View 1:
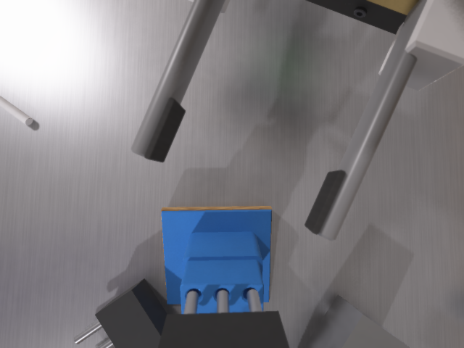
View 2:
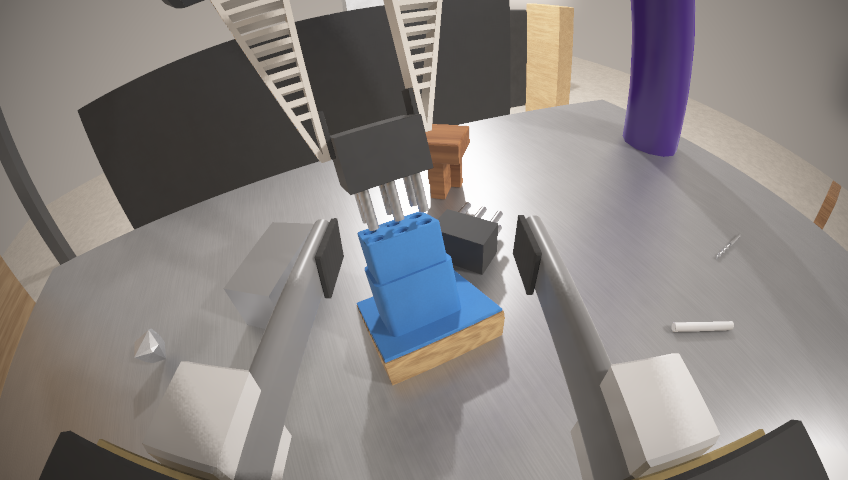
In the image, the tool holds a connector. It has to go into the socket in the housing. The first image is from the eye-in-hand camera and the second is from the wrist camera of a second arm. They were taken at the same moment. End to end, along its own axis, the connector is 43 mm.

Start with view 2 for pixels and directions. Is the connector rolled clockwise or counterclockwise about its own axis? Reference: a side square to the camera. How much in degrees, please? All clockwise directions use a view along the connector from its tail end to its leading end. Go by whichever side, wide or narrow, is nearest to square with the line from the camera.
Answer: 13° counterclockwise

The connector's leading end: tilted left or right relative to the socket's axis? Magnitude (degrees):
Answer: 1° right

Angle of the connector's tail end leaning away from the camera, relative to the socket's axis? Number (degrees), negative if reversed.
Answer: -1

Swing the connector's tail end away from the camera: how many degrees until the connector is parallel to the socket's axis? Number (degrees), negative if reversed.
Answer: 1

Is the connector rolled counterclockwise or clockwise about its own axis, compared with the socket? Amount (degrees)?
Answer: 0°

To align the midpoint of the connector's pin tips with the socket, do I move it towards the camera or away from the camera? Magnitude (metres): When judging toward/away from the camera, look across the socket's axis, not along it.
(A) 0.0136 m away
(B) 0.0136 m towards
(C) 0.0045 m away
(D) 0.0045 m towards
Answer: C

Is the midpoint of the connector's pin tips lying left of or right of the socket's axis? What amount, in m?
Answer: 0.0007 m right

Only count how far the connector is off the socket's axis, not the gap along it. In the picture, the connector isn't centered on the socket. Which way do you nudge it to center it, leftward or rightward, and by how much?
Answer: Leftward, 0.7 mm
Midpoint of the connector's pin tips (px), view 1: (223, 308)
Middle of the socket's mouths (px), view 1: (222, 307)
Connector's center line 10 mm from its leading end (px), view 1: (223, 326)
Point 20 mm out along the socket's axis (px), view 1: (222, 343)
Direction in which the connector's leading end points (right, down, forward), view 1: [-0.04, -0.22, 0.98]
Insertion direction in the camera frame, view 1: [-0.03, -0.23, 0.97]
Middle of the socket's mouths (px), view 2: (396, 226)
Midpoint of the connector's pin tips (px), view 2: (395, 216)
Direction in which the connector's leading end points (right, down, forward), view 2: [0.22, 0.89, 0.40]
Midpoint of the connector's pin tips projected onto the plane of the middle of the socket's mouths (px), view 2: (398, 229)
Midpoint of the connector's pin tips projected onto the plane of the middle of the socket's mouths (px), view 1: (223, 298)
